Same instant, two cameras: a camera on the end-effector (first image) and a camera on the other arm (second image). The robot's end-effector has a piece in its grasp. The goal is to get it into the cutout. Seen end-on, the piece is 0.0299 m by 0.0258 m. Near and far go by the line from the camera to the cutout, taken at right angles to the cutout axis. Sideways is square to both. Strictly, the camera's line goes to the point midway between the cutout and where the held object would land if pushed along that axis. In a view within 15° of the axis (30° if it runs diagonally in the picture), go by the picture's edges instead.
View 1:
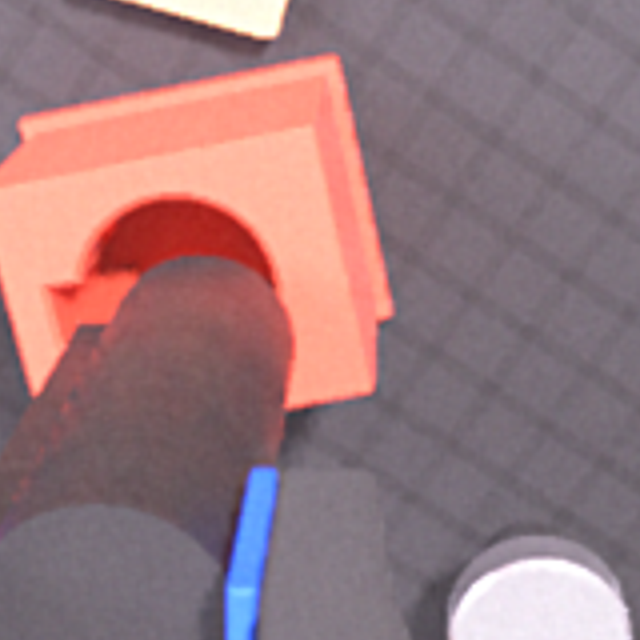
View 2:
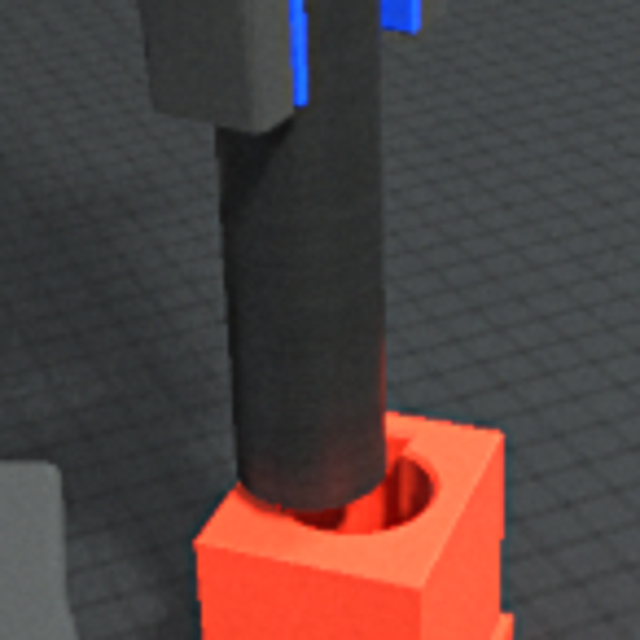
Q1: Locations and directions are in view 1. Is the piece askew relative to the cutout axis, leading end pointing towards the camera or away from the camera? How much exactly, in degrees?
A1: 0.3° away
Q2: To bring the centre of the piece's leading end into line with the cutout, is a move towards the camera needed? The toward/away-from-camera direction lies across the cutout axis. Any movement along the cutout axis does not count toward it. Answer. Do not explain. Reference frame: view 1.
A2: Yes
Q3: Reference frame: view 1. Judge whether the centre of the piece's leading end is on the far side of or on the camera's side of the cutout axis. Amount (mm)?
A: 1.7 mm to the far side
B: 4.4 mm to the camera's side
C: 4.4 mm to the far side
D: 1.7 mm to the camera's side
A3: C
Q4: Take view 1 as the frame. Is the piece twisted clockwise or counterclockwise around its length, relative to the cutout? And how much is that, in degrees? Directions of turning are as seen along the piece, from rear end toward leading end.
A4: 11.5° clockwise
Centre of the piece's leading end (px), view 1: [202, 345]
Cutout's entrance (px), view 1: [178, 294]
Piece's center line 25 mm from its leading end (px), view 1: [182, 405]
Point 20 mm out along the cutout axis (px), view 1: [160, 337]
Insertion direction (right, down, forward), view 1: [0.00, -0.31, 0.95]
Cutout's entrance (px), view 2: [354, 484]
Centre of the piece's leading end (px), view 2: [311, 466]
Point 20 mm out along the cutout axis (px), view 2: [351, 385]
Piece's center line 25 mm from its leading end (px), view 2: [306, 340]
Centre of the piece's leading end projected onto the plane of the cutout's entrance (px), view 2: [312, 484]
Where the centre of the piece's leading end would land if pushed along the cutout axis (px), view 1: [205, 337]
